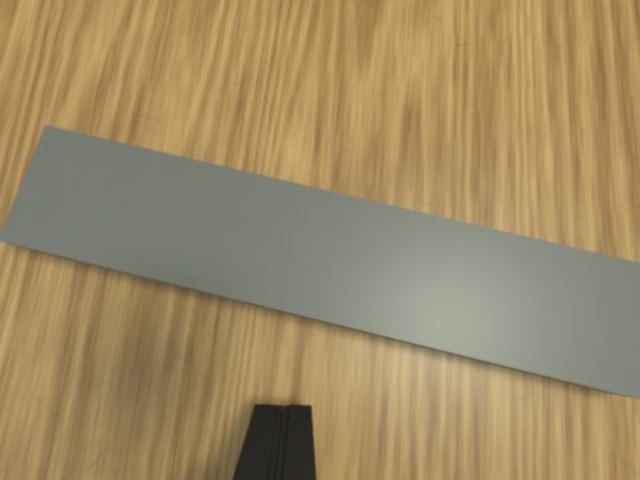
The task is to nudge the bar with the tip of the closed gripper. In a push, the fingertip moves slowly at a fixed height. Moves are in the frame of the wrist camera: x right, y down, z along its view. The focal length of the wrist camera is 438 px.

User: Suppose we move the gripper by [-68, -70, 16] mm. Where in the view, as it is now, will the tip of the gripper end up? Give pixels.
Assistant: [83, 199]

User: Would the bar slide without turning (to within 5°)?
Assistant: No

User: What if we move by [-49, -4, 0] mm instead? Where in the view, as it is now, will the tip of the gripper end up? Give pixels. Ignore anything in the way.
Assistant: [119, 417]

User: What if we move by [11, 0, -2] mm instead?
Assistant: [321, 433]

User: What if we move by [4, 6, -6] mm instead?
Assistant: [294, 460]

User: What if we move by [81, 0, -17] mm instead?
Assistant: [591, 458]
